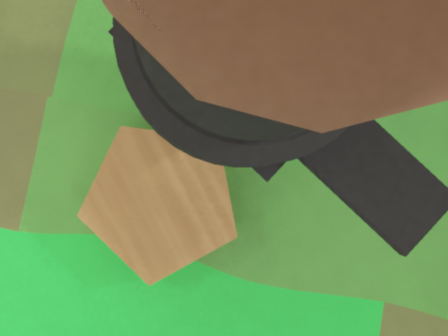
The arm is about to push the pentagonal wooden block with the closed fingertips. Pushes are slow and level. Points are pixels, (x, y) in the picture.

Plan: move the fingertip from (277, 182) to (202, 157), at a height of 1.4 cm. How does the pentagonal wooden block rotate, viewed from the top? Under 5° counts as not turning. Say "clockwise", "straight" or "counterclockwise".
counterclockwise
